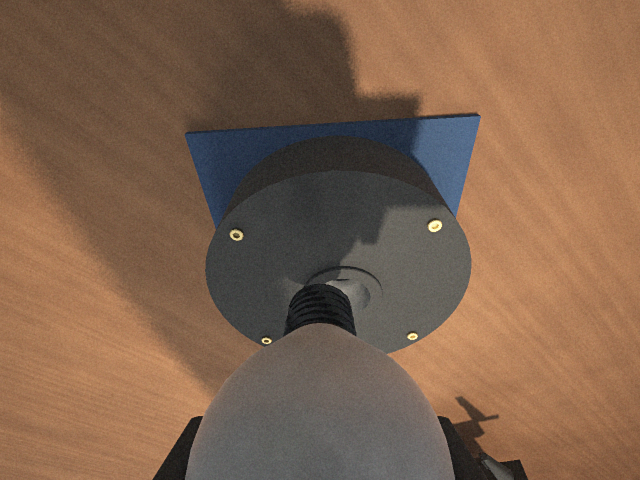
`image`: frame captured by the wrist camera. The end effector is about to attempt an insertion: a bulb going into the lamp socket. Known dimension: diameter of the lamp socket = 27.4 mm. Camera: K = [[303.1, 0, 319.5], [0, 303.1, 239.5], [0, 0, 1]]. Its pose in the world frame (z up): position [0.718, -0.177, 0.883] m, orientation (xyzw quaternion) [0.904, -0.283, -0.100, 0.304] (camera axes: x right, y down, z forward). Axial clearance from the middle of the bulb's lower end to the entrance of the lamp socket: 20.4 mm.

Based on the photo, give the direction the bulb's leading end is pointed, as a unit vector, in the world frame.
[-0.16, -0.22, -0.96]
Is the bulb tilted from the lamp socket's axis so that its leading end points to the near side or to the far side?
far side
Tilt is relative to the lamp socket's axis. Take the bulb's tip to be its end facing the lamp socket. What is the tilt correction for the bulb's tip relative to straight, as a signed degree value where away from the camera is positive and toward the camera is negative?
-16°
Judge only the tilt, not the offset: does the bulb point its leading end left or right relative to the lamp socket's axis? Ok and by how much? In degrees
left, 1°
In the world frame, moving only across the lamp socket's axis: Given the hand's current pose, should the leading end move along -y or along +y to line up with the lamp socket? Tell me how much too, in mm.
-y, 19.4 mm
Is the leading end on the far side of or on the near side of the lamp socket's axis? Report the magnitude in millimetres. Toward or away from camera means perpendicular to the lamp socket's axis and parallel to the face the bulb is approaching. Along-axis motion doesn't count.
near side, 16.6 mm
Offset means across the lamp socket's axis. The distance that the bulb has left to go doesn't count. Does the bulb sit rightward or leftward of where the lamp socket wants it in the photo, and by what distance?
Leftward, 10.0 mm
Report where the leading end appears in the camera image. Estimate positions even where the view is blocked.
(320, 309)
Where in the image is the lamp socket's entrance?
(342, 298)
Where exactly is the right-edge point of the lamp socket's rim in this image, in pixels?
(370, 298)
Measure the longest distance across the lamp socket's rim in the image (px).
56 px
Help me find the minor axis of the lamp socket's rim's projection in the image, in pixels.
38 px
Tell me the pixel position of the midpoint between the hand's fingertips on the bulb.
(319, 422)
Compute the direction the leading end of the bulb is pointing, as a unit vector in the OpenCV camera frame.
[0.00, -0.37, 0.93]
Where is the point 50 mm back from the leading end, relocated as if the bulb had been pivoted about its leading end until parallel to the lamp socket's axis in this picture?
(318, 453)
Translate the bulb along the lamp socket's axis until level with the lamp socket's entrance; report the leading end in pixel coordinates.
(320, 274)
